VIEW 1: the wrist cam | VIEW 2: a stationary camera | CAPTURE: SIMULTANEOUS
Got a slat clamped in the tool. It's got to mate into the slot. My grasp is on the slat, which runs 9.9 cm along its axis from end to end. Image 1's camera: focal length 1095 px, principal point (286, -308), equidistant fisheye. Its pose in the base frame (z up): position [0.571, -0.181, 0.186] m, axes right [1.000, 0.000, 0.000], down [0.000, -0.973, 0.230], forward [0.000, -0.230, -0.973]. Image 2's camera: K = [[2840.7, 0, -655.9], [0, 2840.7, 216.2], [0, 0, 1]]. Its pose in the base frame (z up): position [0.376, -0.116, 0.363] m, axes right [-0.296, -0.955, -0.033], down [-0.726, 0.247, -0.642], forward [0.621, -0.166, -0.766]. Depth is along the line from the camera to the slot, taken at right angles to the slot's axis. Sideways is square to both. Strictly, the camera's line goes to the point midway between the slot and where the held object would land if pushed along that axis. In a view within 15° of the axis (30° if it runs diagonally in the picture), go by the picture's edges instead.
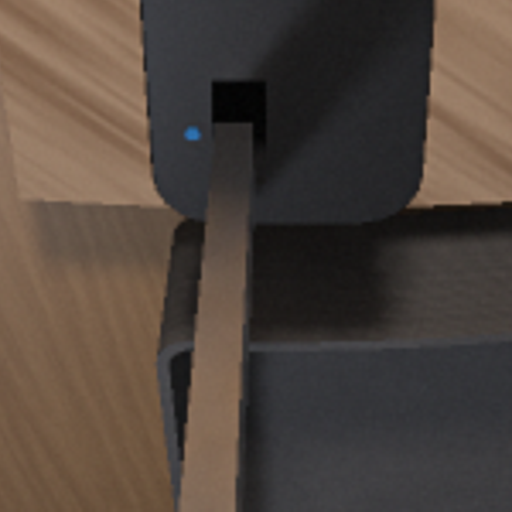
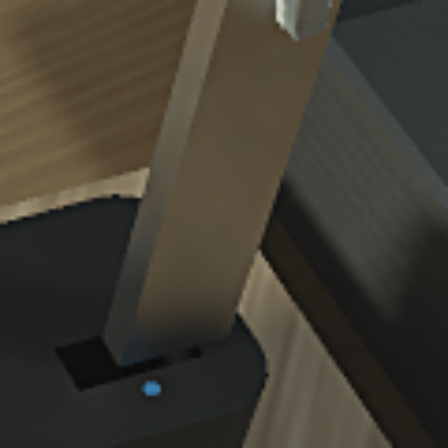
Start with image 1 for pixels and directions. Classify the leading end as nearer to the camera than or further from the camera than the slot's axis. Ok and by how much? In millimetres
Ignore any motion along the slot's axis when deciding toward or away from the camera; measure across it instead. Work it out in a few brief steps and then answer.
Image 1: leading end at (235, 167), slot at (239, 133)
Image 2: leading end at (164, 338), slot at (128, 352)
Let g be the gap along the axis, d the offset away from image 1's camera, and s the offset to the right in image 1
s ≈ -0.3 mm
In image 1 it looks 4.8 mm out along the axis: 0.59 g + 0.8 d = 4.8
In image 2 it looks 3.9 mm across the axis (right is positive): 0.81 d - 0.58 s = 3.9
Solving: g = 1.9 mm, d = 4.6 mm
Answer: Further, 4.6 mm
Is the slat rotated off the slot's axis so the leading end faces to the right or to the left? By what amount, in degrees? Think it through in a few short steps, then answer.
Leading end at (235, 167)
50 mm back along its center line: (217, 450)
If it were straight, that would be at (217, 450)
The difference has a component of 0.0 px to the right
At about 9.87 px/mm, that's 0.0 / 9.87 = 0.0 mm
Its tail end leans asin(0.0 / 50) = 0° that way
Answer: 0 degrees
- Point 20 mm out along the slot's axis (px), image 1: (233, 227)
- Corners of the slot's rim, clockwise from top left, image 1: (210, 80), (265, 80), (266, 183), (214, 183)
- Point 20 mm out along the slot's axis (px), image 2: (157, 256)
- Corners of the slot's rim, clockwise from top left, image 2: (53, 348), (177, 314), (204, 356), (78, 391)
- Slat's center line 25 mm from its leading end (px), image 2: (202, 216)
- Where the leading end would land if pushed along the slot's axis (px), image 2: (162, 346)
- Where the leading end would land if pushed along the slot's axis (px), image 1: (236, 159)
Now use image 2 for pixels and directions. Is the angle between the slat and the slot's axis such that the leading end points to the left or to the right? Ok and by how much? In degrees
0 degrees
